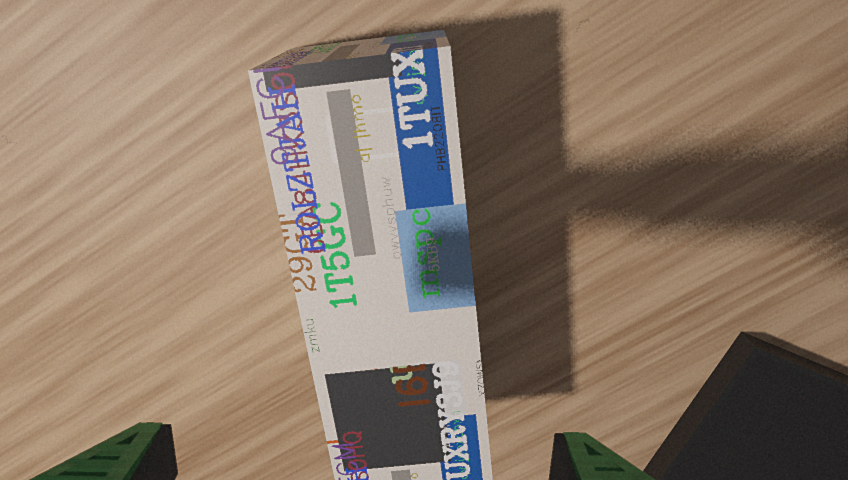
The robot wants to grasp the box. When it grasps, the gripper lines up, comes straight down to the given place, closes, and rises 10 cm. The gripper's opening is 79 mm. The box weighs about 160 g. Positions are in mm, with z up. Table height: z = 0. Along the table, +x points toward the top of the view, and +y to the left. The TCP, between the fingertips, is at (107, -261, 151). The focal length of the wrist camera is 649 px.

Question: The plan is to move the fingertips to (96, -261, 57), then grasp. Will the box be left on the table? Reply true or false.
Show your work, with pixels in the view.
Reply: Open fingertips: (276, 295) and (500, 300)
Their height above the table: 57 mm
Way in: clear.
The fingers overlap it by 9 mm from their tips.
Width at the pads: 61 mm
Once gripped, the pads press on it about 10° from head-on.
Weight: about 160 g
Center of mass: (391, 265), 3 mm horizontally from the middle of where it's gripped
The pads can hold that.
Answer: false

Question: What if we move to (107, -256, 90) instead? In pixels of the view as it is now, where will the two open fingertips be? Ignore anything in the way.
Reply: (233, 310) and (498, 317)

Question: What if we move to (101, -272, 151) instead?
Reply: (231, 470) and (599, 479)
